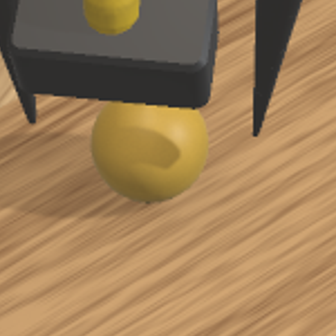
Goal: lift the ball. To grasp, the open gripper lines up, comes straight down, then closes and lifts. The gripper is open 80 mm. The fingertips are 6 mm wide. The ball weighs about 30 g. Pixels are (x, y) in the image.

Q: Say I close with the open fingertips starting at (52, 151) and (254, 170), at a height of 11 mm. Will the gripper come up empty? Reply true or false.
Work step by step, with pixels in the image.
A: Way in: clear.
The fingers overlap it by 34 mm from their tips.
Width at the pads: 45 mm
Once gripped, the pads press on it head-on.
Weight: about 30 g
Center of mass: (149, 143), 2 mm horizontally from the middle of where it's gripped
The pads can hold that.
Answer: false
